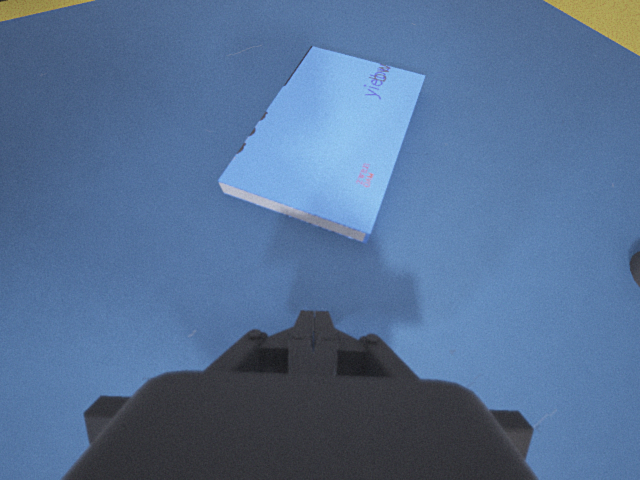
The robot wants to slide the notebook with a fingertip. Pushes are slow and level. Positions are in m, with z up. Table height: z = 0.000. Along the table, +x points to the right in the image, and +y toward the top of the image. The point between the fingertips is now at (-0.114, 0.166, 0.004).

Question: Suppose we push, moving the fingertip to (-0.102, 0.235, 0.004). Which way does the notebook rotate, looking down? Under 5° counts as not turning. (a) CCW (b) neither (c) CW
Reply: b
